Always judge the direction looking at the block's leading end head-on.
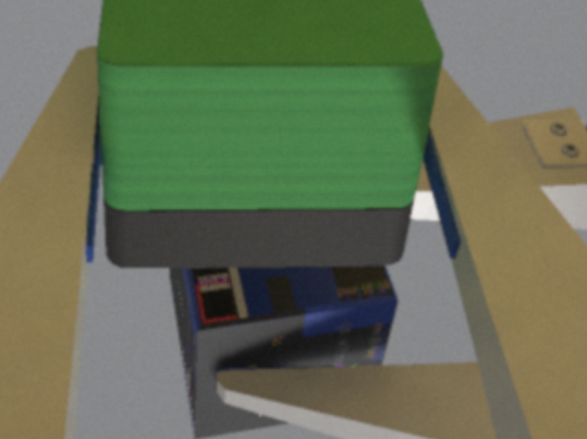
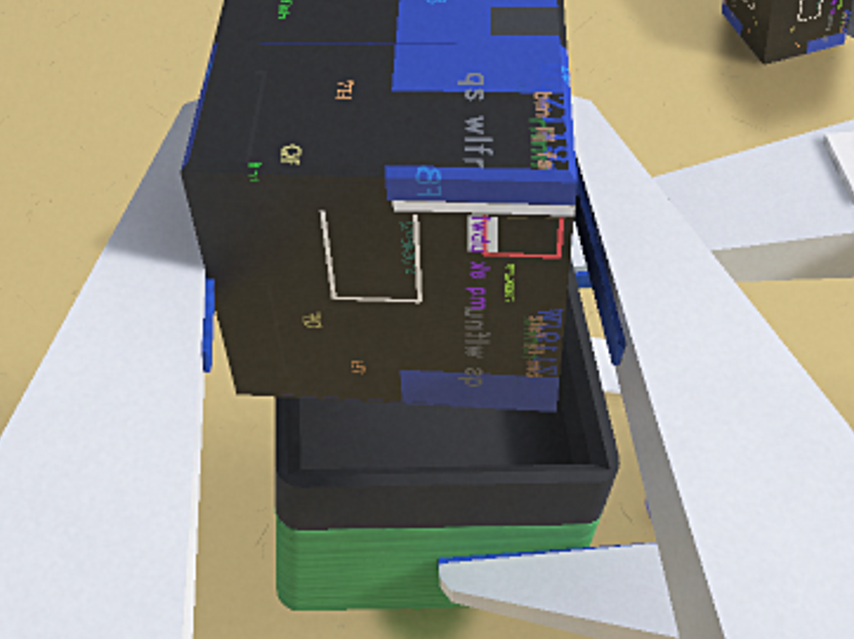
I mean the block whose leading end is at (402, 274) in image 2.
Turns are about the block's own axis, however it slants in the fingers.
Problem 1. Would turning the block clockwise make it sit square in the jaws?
Yes
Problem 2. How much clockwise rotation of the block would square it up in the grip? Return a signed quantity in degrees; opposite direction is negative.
8
